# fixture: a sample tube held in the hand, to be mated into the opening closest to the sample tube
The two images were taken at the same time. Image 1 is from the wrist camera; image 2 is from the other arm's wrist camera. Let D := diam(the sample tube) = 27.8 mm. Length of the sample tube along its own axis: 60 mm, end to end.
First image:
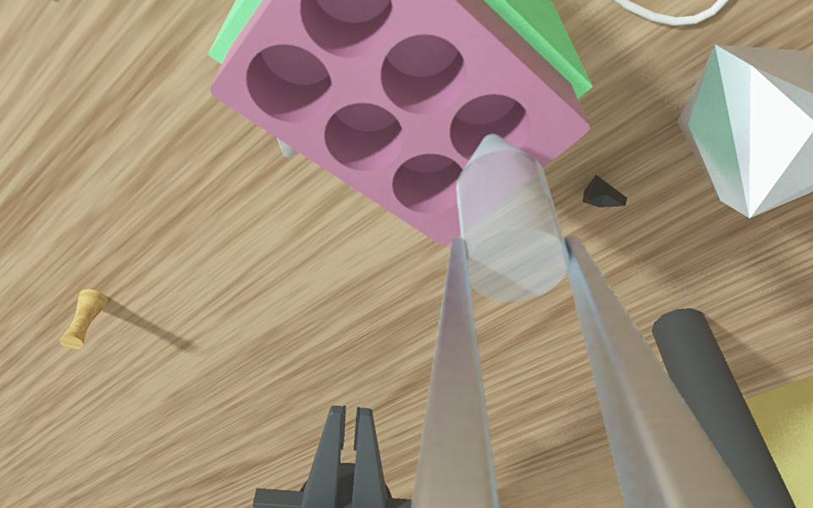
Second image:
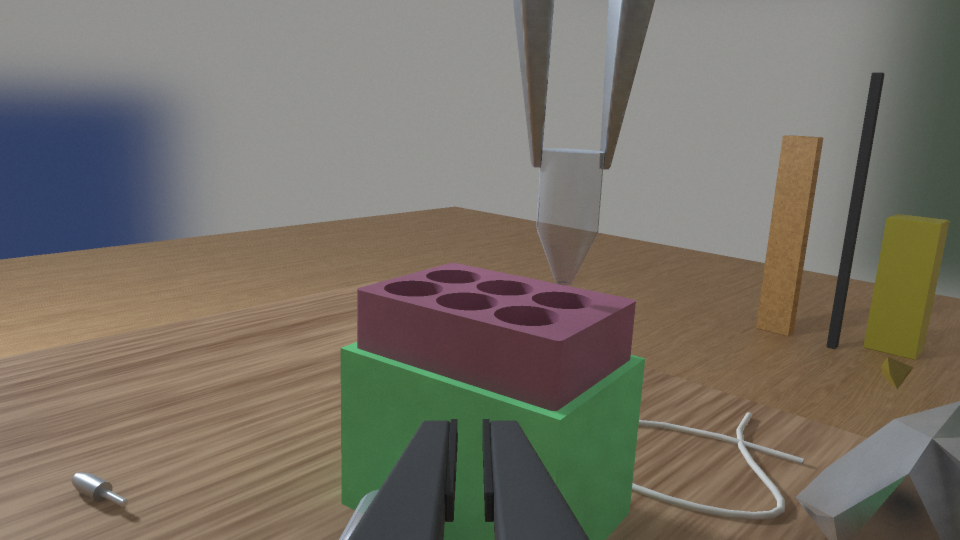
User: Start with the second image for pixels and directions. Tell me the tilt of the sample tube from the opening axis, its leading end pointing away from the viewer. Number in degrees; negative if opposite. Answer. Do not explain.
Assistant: 0

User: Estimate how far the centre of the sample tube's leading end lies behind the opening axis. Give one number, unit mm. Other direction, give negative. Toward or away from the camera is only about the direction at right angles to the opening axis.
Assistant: 0.0
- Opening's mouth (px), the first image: (489, 130)
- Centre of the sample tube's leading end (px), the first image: (492, 142)
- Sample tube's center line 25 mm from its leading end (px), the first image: (500, 187)
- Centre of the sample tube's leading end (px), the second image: (563, 283)
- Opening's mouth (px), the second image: (562, 300)
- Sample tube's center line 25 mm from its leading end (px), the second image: (567, 230)
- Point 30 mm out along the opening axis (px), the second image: (566, 236)
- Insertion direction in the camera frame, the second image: [-0.04, 0.97, 0.23]
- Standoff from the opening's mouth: 7.9 mm
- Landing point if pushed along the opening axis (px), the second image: (562, 300)
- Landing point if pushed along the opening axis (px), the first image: (489, 130)
